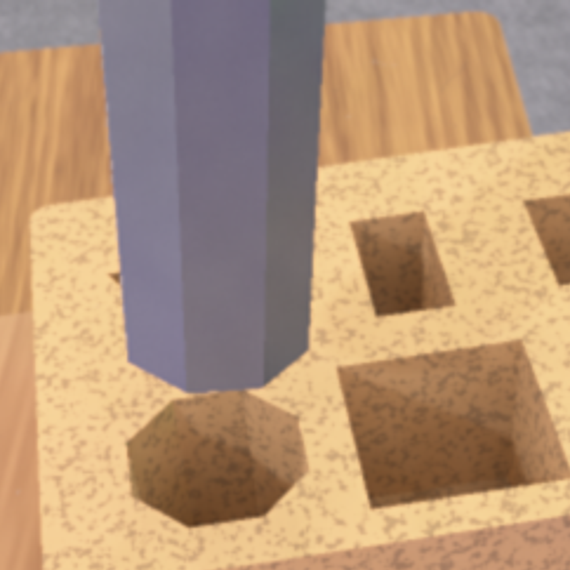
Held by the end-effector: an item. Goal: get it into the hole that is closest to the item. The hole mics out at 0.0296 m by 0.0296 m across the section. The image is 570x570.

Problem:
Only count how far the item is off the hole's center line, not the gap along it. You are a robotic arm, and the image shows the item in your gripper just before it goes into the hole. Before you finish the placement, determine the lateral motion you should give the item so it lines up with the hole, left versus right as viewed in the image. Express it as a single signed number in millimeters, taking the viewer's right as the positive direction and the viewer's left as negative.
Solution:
-2.7 mm

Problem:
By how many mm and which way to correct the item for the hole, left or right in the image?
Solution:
2.7 mm left

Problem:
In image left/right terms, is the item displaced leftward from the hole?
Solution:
No

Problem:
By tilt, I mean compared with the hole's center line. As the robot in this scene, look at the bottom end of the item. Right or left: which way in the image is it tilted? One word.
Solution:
left

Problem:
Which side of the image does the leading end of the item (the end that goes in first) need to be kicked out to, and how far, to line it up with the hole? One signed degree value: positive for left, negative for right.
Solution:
-6°

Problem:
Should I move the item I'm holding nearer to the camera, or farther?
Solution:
I should move it nearer.

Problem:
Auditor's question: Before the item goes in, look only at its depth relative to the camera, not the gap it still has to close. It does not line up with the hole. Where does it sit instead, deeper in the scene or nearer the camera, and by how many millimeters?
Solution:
Deeper in the scene, 2.7 mm

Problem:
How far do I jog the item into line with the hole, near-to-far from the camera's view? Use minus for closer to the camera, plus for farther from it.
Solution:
-2.7 mm

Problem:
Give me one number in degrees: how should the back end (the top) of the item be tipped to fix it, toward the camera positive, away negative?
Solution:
+4°

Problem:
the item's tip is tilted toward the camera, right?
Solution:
yes

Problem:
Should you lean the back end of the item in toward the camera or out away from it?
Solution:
toward
